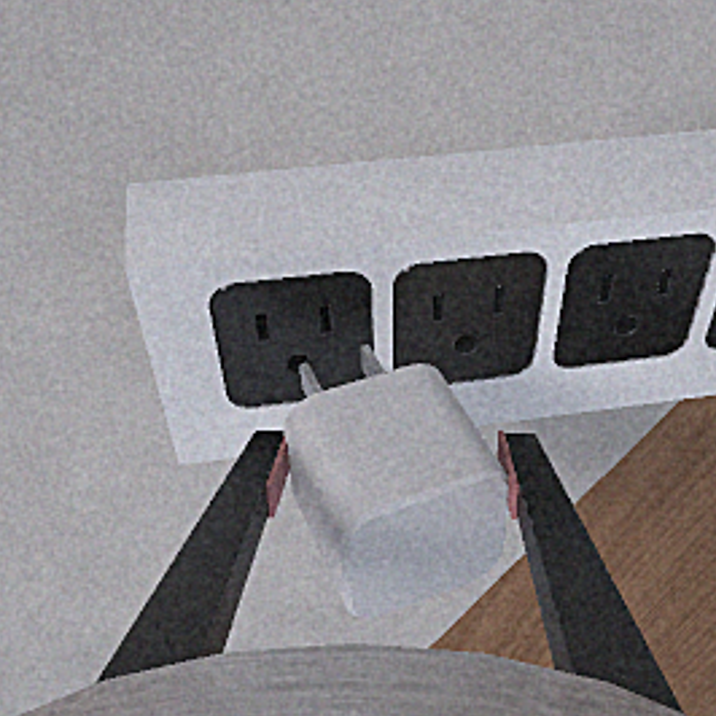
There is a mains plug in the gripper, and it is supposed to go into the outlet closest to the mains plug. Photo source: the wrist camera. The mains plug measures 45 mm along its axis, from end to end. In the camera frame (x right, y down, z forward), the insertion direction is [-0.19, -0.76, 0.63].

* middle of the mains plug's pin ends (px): (336, 383)
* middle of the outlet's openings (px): (296, 344)
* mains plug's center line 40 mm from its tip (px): (417, 531)
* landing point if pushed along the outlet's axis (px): (329, 350)
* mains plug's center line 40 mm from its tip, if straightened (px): (366, 544)
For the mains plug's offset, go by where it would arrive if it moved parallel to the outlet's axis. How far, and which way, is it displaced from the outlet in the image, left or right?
6.4 mm right
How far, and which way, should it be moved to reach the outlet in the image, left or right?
6.4 mm left
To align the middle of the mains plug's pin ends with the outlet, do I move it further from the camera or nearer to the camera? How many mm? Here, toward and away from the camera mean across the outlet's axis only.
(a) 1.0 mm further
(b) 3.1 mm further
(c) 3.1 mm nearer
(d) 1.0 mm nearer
c
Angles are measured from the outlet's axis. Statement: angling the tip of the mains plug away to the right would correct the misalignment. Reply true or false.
true
